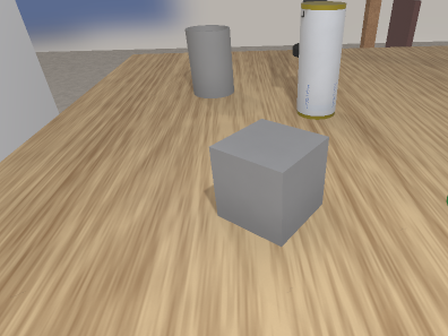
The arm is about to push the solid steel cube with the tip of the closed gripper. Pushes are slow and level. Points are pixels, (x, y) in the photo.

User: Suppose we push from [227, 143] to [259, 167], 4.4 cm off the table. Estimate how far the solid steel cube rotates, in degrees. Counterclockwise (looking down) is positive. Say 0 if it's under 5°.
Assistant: 13
